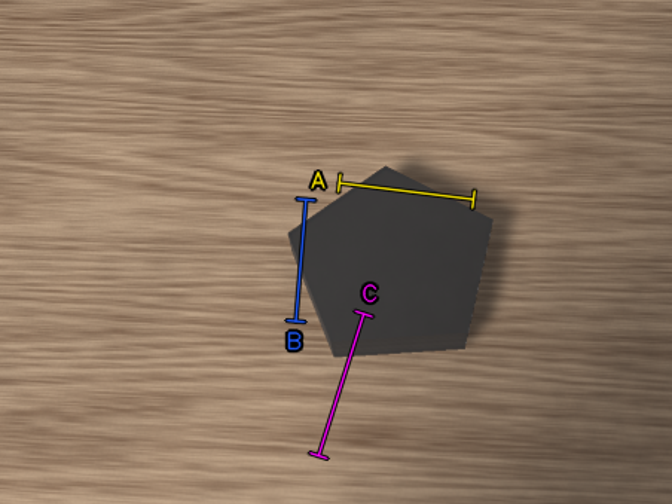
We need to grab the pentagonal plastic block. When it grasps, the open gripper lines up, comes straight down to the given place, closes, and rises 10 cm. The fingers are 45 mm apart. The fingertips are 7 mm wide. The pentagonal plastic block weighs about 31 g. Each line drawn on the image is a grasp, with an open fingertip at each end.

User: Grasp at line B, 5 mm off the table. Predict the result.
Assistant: It slips out as the fingers close.
